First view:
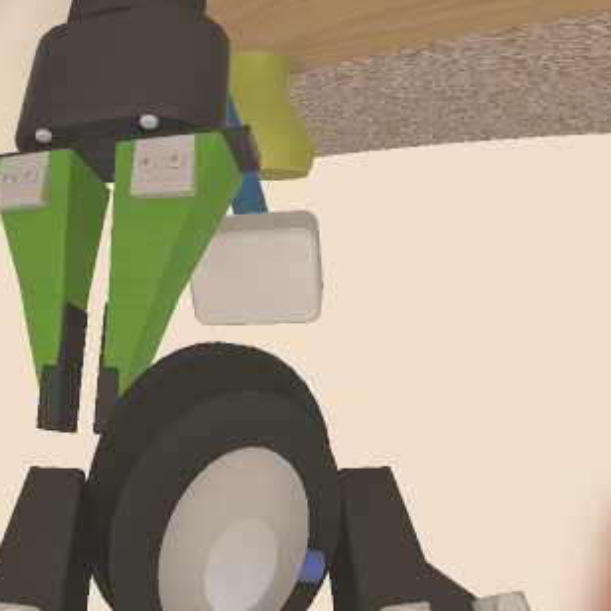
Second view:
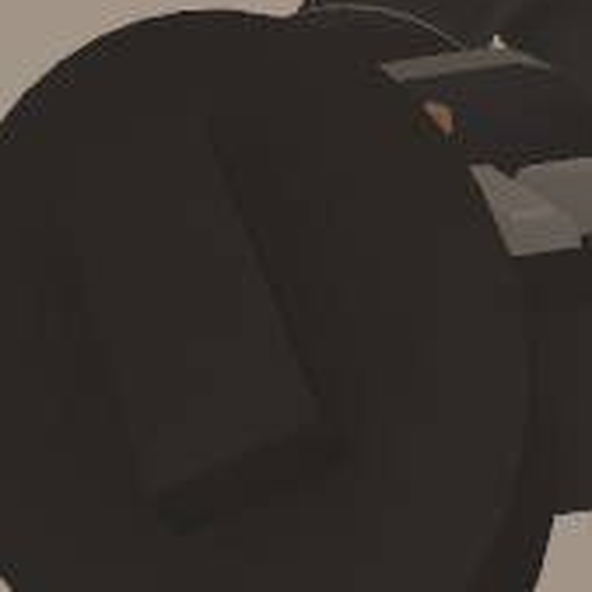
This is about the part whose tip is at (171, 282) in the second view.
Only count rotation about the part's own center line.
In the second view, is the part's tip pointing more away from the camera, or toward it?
Toward
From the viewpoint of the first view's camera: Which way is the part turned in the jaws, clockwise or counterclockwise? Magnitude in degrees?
15 degrees clockwise
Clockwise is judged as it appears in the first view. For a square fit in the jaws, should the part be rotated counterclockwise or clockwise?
Counterclockwise
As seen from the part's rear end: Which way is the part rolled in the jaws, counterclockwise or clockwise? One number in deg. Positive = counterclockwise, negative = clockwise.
-15
